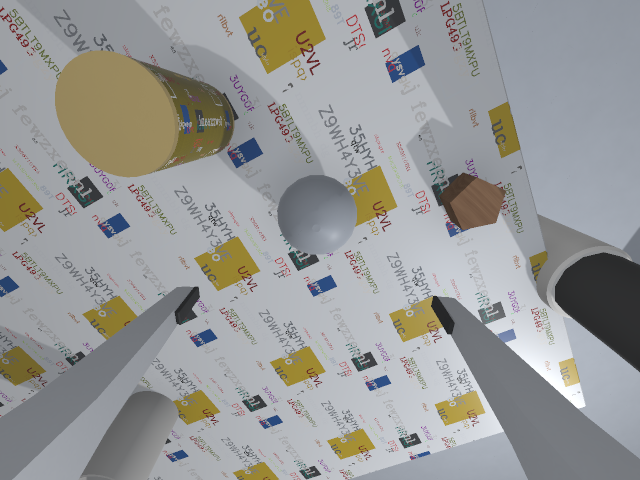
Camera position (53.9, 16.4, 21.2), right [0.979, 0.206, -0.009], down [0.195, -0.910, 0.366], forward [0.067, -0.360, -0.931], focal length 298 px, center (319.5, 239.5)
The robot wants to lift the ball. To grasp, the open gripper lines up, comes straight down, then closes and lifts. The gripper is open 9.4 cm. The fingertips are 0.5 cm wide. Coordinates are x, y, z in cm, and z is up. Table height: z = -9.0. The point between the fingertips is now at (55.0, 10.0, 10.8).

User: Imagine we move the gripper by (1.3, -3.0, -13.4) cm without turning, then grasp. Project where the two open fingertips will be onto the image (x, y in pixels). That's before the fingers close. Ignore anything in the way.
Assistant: (272, 241) and (381, 246)

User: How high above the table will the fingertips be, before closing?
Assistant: 6.5 cm

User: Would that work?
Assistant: No.

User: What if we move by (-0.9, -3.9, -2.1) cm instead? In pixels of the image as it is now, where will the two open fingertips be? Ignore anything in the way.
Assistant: (192, 330) and (374, 338)

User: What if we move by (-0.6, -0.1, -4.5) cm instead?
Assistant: (219, 246) and (392, 253)

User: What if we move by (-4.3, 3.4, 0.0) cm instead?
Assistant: (82, 187) and (348, 198)

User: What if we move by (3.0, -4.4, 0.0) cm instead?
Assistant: (259, 383) and (462, 390)

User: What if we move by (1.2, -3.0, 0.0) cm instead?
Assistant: (223, 354) and (434, 362)

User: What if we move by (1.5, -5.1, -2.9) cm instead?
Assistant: (241, 346) and (409, 353)

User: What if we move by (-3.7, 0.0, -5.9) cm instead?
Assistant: (174, 226) and (336, 232)
